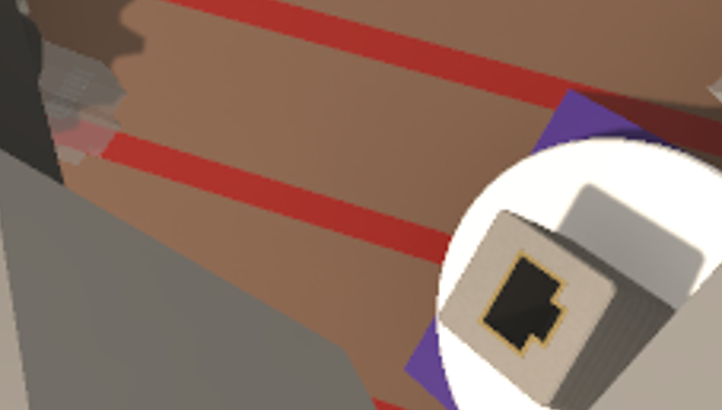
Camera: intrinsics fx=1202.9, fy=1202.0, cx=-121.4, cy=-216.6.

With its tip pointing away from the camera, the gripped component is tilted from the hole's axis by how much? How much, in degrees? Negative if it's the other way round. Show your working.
Tip at (92, 114)
10 mm back along its center line: (32, 93)
If it were straight, that would be at (34, 90)
The difference has a component of 0.6 px away from the camera
At about 5.0 px/mm, that's 0.6 / 5.0 = 0.1 mm
Its back end leans asin(0.1 / 10) = 1° that way, so its tip points towards the camera
So: -1
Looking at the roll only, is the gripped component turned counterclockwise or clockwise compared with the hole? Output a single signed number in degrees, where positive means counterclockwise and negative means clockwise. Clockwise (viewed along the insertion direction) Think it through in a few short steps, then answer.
Across its tip, its midline runs from (68, 149) to (116, 78)
Matched to the hole, that would run from (71, 153) to (113, 74)
So it's rolled about 9° clockwise
So: -9
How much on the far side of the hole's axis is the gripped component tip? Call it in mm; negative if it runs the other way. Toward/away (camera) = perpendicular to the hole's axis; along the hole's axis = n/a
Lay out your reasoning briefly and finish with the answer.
Tip at (92, 114), hole at (521, 302)
Gap along the axis ≈ 90.2 mm
Pushed straight in, it lands at (503, 284)
Its miss has a component of 22.2 px away from the camera
Scale that way ≈ 6.34 px/mm
Offset = 22.2 / 6.34 = 3.5 mm
So: 3.5
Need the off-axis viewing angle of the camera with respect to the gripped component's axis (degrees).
50 degrees
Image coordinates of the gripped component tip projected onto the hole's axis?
(105, 133)
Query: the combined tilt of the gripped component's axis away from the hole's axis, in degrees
3 degrees
